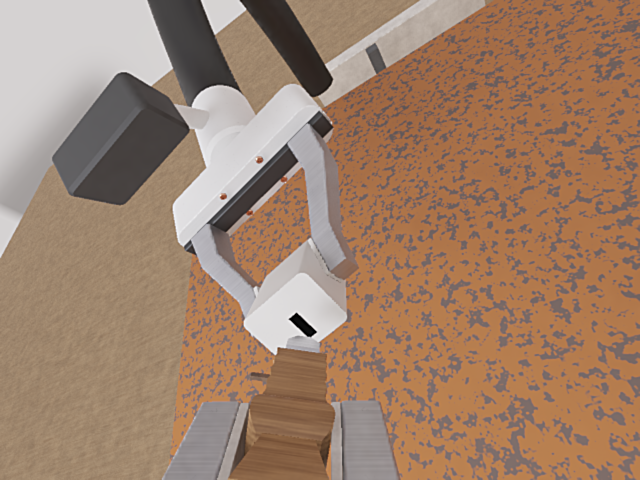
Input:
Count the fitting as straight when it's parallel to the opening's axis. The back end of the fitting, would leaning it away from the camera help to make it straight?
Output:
Yes
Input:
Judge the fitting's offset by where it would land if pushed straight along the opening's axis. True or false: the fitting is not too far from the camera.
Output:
True
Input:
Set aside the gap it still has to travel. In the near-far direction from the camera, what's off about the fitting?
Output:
It's too near the camera.
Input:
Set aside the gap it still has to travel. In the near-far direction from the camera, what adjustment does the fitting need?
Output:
Move it farther from the camera.
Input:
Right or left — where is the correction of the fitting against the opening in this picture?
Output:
Left
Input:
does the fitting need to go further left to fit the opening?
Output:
yes
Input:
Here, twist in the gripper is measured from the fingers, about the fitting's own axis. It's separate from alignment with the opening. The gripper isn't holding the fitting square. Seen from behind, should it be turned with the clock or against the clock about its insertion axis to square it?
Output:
It should be turned against the clock.
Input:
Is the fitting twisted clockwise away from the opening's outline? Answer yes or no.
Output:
No
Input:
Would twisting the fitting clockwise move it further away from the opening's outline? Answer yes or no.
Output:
No
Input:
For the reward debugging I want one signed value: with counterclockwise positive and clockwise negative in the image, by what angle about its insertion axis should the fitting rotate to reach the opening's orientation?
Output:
-39°
